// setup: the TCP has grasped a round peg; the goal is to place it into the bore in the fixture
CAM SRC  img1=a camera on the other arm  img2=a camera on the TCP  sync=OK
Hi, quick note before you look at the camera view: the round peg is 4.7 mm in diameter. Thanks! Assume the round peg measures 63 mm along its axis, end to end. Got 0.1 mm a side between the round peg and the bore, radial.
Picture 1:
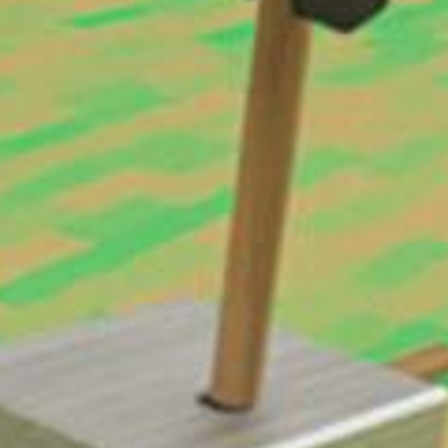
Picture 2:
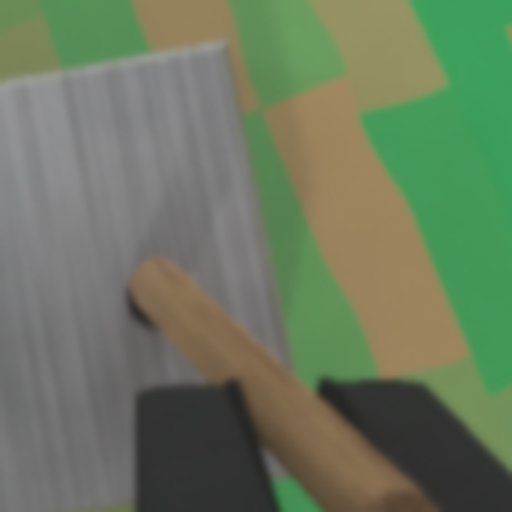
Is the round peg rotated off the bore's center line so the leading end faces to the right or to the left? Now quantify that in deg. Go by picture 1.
0°

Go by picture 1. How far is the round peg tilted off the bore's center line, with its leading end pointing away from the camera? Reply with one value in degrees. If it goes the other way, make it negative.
11

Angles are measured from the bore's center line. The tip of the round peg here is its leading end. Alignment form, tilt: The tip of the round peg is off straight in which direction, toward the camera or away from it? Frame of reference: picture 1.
The tip is off straight by 11° away from the camera.

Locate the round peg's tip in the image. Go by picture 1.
(235, 393)

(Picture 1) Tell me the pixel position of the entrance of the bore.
(225, 400)

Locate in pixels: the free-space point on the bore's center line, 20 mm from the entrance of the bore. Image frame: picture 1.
(253, 182)

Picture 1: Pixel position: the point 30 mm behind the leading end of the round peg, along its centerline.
(277, 80)

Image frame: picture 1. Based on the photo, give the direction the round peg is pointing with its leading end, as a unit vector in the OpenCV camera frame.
[-0.04, 0.77, 0.64]

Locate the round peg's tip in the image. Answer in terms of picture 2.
(157, 285)

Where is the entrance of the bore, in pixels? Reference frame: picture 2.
(157, 298)

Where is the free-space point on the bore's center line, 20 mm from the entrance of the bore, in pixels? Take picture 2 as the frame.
(174, 320)

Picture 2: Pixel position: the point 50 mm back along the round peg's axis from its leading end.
(329, 460)

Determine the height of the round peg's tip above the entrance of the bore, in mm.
0.6 mm

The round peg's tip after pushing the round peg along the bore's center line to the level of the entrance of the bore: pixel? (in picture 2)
(157, 284)

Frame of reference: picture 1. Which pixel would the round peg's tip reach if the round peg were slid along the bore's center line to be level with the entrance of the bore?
(234, 398)

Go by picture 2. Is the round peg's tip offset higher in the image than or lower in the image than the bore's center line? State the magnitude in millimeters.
Higher, 1.1 mm

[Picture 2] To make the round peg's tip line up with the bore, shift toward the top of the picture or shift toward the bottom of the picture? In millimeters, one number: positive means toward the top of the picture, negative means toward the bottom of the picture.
-1.1
